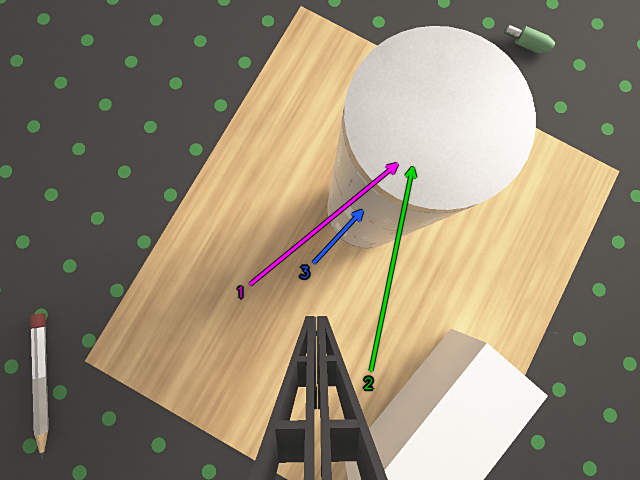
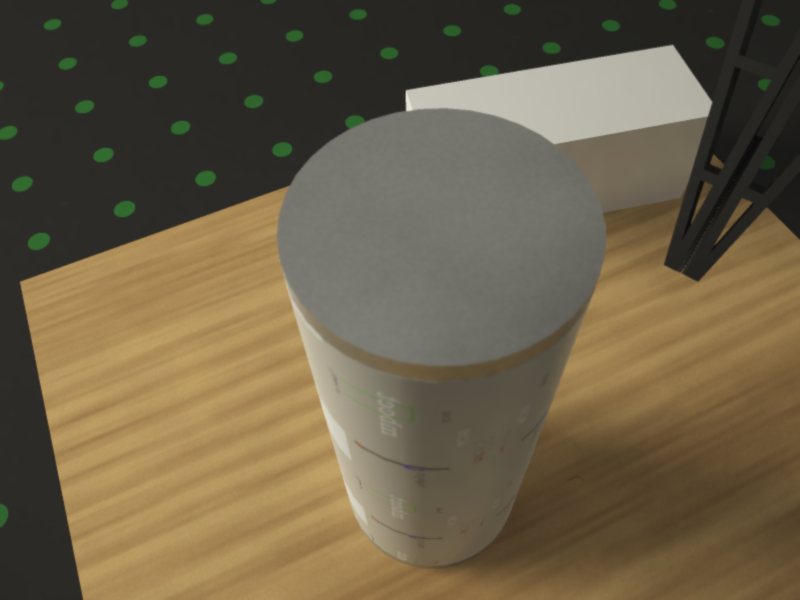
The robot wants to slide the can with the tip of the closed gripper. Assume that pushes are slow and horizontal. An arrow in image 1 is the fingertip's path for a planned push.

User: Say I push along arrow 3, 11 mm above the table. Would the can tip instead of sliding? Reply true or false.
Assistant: false
